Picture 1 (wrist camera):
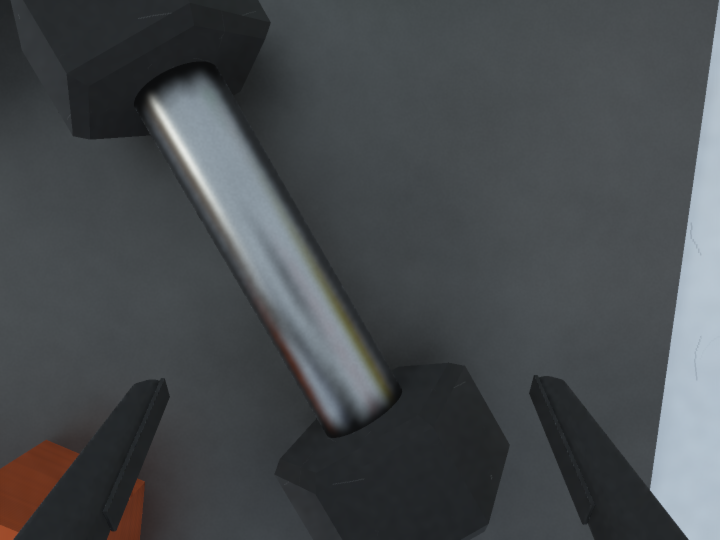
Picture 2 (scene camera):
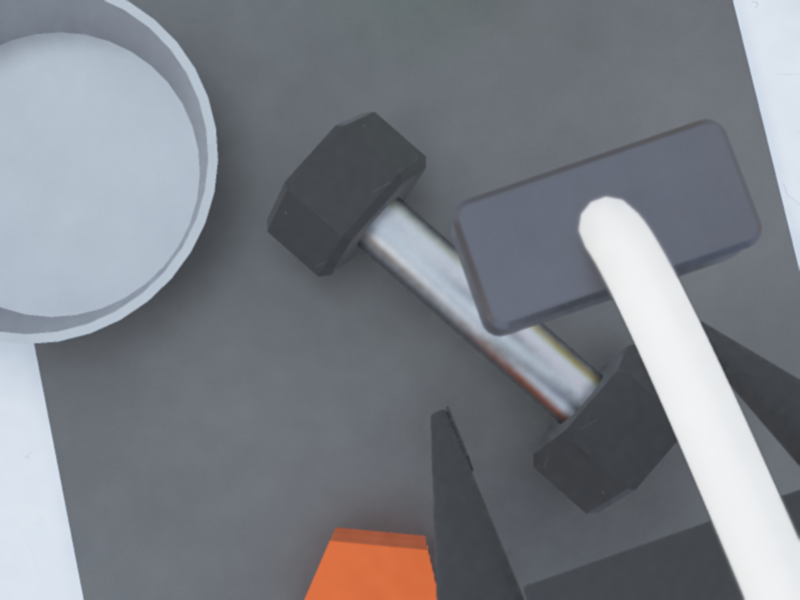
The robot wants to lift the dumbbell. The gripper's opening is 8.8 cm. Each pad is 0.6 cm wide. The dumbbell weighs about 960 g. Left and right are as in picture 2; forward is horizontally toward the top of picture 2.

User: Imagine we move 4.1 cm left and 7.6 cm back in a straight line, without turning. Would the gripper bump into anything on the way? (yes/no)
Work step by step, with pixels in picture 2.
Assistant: Path of the gripper's tip: (567, 372) to (453, 589)
Height above the table: 4.2 cm to 4.2 cm
After 1.9 cm, a finger hits the dumbbell at (661, 386).
Answer: yes
